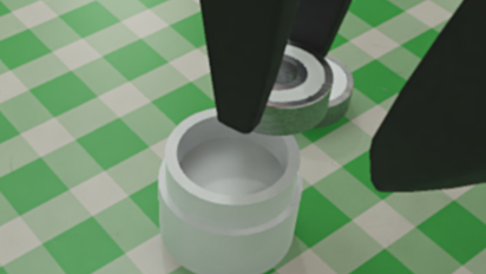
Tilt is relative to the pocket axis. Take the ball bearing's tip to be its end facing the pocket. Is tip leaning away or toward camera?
toward
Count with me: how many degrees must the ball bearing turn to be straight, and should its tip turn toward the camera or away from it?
3 degrees, away from the camera.
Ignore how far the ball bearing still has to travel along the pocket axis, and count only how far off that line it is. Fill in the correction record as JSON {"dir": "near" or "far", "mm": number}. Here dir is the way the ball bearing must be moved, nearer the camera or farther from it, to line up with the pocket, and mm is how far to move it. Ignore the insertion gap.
{"dir": "near", "mm": 14.0}
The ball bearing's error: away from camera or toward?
Away from the camera.
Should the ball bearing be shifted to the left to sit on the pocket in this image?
Yes
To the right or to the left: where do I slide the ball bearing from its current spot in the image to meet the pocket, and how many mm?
To the left, 9.4 mm
